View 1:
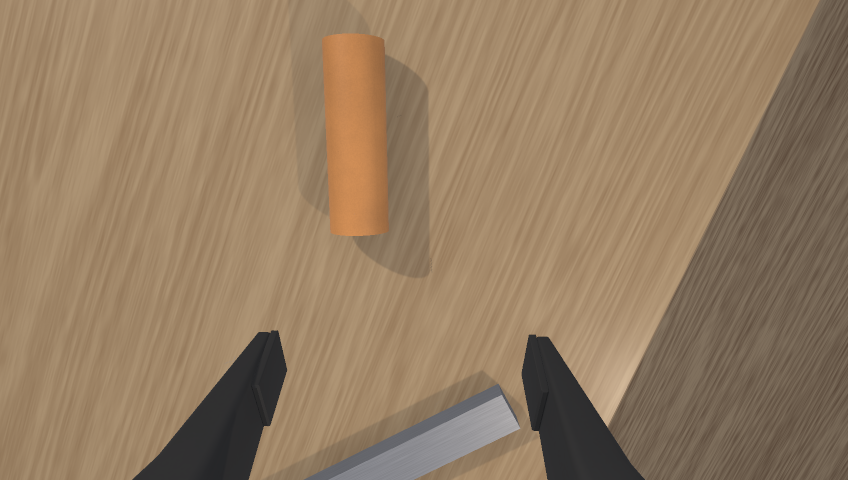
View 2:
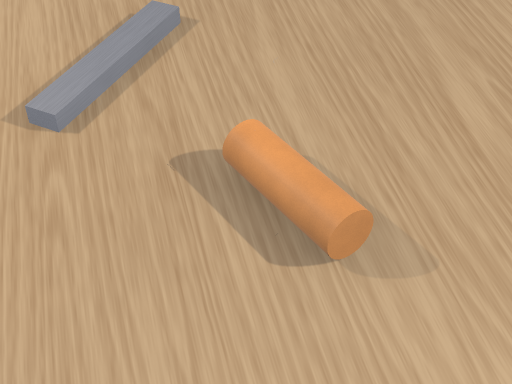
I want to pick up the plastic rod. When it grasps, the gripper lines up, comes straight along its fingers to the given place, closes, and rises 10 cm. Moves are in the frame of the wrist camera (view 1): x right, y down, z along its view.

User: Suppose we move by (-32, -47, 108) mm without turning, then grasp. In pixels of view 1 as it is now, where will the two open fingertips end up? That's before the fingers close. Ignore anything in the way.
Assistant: (281, 208) and (417, 211)

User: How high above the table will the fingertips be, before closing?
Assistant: 38 mm

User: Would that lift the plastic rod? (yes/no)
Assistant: no

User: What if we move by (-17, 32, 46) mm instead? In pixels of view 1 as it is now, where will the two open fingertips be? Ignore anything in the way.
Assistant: (275, 406) and (456, 409)

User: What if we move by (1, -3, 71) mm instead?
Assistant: (333, 306) and (493, 309)

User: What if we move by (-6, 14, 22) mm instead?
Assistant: (284, 376) and (493, 379)

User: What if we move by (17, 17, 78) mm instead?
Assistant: (372, 347) and (526, 350)

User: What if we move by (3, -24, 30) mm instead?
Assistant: (316, 260) and (515, 263)

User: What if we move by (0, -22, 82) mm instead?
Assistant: (335, 260) and (487, 263)
